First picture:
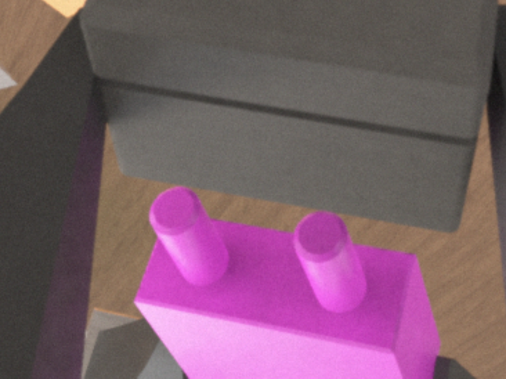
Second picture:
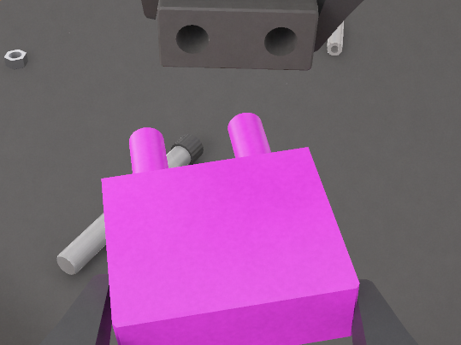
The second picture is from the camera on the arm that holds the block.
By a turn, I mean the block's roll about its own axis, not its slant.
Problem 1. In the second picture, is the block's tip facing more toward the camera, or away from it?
Away
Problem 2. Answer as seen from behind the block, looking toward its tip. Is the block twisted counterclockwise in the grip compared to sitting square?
Yes
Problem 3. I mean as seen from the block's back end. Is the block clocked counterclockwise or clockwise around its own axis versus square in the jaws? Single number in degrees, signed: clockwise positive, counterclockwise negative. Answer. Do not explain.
-3
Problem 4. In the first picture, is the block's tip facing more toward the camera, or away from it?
Toward
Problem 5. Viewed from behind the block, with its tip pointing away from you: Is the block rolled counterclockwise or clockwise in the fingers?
Counterclockwise
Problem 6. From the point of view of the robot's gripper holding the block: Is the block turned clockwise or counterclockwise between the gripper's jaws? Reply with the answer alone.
Counterclockwise
